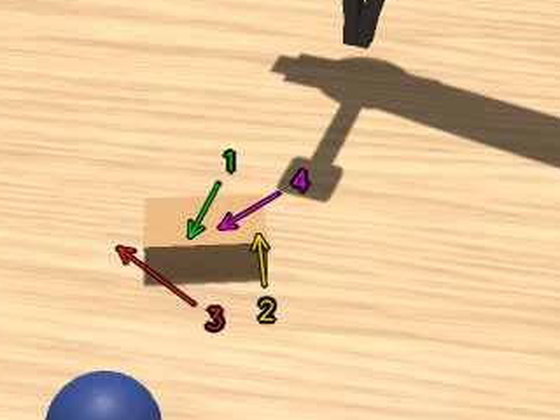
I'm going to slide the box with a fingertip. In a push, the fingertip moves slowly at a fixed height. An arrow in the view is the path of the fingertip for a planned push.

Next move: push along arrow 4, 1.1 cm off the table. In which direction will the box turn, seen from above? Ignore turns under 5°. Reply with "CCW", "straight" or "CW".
CW
